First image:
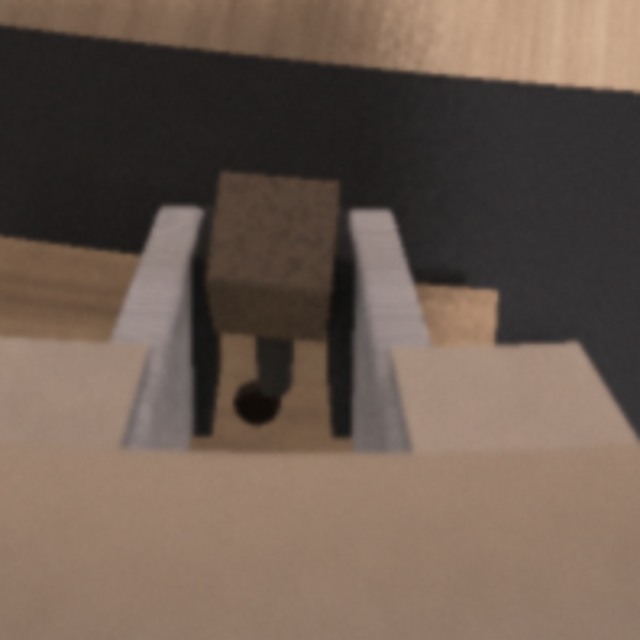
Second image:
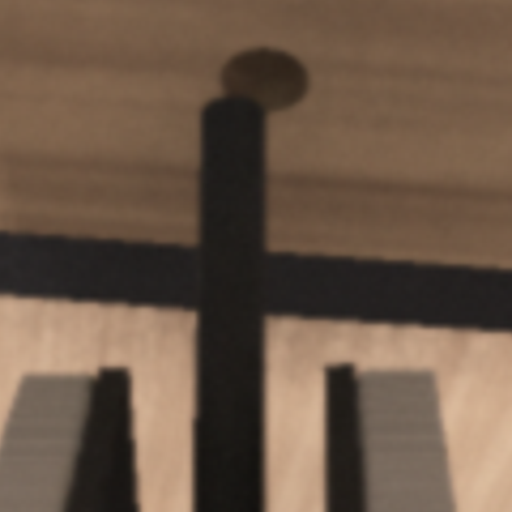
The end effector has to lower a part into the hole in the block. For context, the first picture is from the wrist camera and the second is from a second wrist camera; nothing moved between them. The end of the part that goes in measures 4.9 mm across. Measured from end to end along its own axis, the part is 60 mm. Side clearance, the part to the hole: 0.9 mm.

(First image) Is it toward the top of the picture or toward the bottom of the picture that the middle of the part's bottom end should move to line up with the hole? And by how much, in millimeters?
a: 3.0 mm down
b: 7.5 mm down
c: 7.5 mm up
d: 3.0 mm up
a
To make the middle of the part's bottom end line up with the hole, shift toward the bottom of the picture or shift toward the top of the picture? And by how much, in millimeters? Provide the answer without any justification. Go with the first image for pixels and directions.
3.0 mm down
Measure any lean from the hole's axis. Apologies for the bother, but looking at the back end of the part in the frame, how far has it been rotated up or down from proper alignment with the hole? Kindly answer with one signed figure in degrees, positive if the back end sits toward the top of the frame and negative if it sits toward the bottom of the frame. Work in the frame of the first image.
+9°
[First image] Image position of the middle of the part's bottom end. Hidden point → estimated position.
(274, 381)
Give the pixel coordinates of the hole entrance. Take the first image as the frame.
(257, 402)
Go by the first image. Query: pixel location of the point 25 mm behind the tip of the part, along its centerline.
(274, 331)
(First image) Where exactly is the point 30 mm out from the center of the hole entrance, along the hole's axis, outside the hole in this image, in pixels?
(263, 382)
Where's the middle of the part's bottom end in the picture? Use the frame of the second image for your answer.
(233, 114)
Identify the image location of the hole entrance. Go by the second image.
(264, 80)
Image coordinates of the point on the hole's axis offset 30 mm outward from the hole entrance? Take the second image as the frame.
(240, 415)
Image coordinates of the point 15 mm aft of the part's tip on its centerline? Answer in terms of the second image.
(231, 288)
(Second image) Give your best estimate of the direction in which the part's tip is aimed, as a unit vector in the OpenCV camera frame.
[-0.02, -0.85, 0.52]
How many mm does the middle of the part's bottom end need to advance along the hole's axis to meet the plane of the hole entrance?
0.5 mm
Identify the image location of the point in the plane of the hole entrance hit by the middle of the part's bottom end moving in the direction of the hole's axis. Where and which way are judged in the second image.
(234, 109)
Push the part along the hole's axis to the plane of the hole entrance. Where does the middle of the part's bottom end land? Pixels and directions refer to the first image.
(274, 381)
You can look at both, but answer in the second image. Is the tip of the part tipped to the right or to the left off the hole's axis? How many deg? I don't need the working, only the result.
3° left
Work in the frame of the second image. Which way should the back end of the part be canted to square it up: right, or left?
It should be canted left.
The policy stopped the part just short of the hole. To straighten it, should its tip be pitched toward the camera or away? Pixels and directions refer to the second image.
Its tip should be pitched away from the camera.
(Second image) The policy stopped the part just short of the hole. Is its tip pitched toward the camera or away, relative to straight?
Its tip is pitched toward the camera.
